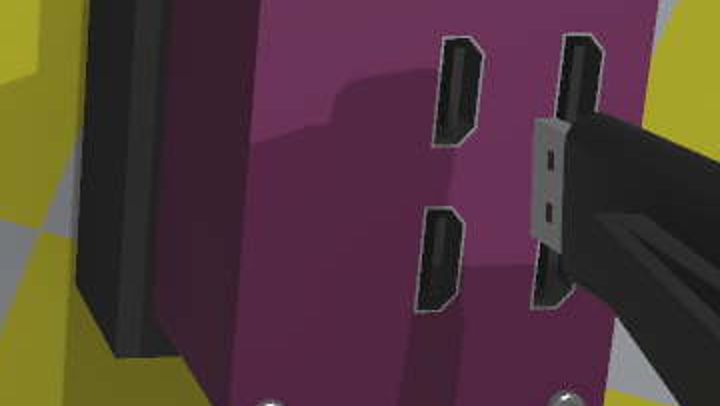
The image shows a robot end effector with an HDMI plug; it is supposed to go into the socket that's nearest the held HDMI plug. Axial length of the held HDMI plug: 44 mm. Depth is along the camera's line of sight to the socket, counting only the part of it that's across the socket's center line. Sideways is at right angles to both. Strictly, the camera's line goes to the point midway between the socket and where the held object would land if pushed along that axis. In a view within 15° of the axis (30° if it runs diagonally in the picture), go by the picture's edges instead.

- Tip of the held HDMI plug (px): (550, 176)
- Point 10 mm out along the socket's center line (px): (499, 122)
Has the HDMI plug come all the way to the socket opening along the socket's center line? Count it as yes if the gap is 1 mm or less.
No
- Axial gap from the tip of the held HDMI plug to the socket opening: 19.1 mm
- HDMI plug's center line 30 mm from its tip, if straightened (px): (718, 306)
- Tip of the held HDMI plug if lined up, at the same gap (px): (540, 153)
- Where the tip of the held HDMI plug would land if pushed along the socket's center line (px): (467, 112)
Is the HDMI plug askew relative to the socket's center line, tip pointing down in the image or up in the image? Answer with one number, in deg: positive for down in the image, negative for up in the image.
+5
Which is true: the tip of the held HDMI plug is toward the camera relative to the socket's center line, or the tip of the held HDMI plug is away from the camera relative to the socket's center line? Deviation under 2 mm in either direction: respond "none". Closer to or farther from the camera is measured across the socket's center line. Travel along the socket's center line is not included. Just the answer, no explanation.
Away
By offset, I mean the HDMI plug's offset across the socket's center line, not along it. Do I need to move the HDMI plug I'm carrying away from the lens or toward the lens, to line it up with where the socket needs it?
I need to move it toward the lens.
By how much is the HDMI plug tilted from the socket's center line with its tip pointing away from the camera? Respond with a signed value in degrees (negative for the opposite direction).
+7
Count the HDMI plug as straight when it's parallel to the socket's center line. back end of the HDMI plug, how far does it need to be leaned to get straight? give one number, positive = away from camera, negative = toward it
+7°
